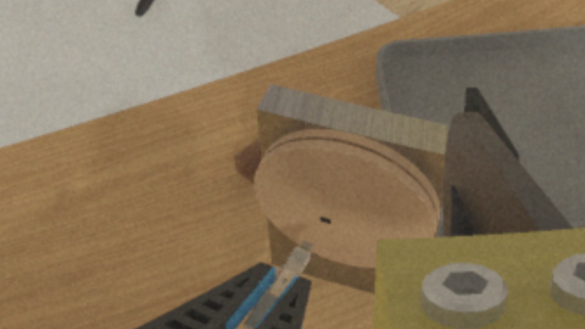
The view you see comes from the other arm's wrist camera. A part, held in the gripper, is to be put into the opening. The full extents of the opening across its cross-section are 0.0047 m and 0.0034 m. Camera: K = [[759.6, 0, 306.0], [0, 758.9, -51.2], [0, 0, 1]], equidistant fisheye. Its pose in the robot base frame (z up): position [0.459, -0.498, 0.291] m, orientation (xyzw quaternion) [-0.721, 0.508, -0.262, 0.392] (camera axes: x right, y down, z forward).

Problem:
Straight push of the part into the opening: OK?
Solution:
No. Swing the part's rear end 5.5° right and 3.9° away from the camera, pivoting on its tip. Turn it 9.8° counterclockwise, as seen from its rear end. Shift the part 2.2 mm right and 2.2 mm away from the camera. Then push it straight in.
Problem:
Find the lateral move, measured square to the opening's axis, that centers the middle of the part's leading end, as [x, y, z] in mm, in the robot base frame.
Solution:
[0.0, -1.6, -2.6]
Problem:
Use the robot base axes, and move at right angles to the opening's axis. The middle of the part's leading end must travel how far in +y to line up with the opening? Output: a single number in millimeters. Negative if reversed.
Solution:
-1.6
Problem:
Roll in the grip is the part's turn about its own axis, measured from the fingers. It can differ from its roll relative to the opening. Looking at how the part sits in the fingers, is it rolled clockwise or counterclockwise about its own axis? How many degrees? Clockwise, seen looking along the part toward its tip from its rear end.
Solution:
Can't tell exactly from this view: probably between 27.0° clockwise and 40.0° counterclockwise. A closer look or another angle would help.
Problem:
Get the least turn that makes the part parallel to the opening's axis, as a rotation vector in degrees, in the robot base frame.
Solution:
[0, -5, 4]
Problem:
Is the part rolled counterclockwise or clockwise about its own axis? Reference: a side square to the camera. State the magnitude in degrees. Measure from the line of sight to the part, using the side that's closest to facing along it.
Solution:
Hard to tell from this view: somewhere between 9.0° clockwise and 58.0° counterclockwise. I'd look again from closer, or from another side.
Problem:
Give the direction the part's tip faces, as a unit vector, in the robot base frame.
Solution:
[0.99, -0.08, -0.09]
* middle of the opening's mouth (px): (325, 220)
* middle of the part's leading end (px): (308, 243)
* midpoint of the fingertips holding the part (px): (285, 277)
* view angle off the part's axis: 55.1°
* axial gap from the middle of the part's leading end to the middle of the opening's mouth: 13.8 mm
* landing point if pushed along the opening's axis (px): (321, 214)
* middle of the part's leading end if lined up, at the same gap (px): (312, 249)
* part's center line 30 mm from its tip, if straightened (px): (276, 311)
